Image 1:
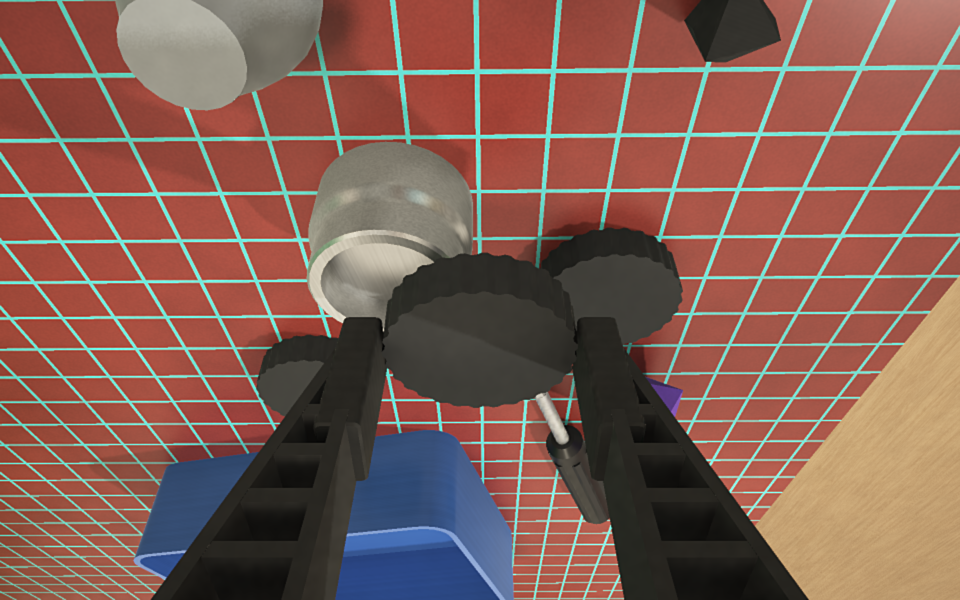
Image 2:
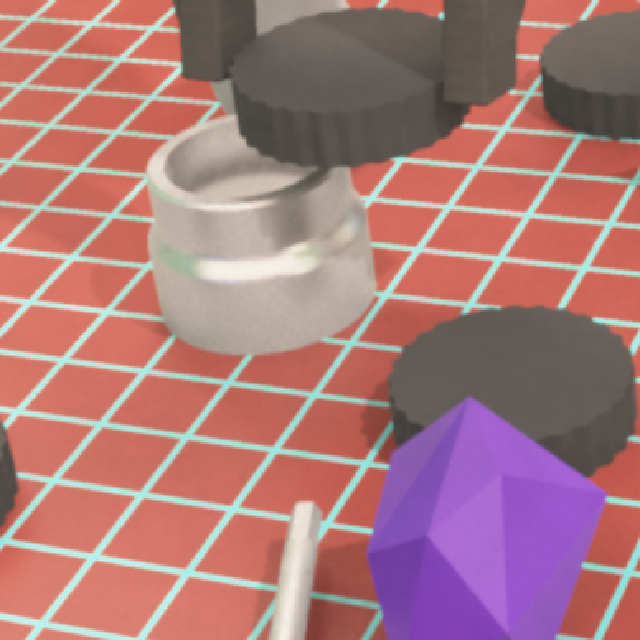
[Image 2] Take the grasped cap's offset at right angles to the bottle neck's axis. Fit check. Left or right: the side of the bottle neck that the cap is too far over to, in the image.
Right

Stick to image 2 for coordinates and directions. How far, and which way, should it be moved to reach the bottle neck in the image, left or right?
22 mm left

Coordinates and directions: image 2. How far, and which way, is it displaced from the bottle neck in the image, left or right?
22 mm right

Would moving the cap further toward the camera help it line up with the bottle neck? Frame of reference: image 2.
No

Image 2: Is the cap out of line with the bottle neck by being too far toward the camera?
Yes
